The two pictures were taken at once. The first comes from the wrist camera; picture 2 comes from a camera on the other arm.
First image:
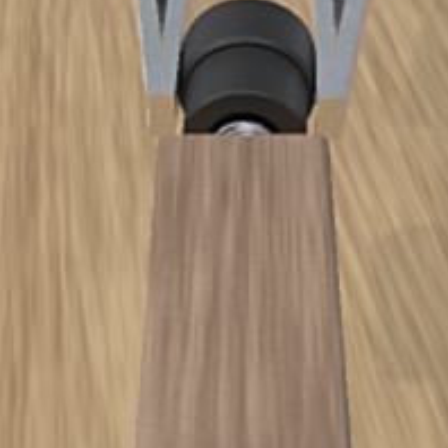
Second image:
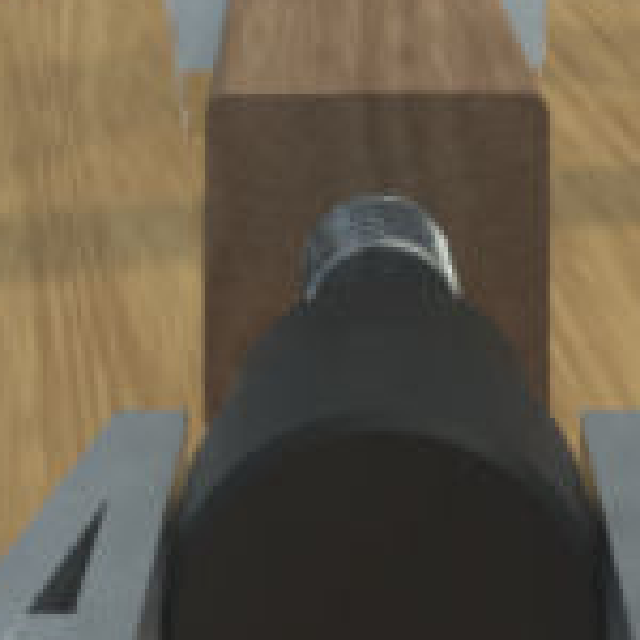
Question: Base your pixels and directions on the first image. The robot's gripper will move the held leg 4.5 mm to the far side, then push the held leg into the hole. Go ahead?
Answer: Yes. It's already straight, so go ahead.
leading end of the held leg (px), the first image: [243, 147]
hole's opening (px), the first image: [244, 142]
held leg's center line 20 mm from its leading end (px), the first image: [243, 248]
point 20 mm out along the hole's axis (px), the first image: [239, 234]
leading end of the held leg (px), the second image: [382, 320]
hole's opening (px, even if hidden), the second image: [383, 439]
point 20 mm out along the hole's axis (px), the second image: [383, 316]
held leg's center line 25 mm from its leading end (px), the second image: [371, 205]
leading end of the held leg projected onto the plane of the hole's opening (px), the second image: [382, 362]
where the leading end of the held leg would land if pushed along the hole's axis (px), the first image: [245, 118]
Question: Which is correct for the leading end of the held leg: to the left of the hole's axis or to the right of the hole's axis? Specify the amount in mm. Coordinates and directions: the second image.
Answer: 0.1 mm left
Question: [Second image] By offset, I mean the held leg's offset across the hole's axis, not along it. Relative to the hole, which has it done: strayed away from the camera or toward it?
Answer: toward
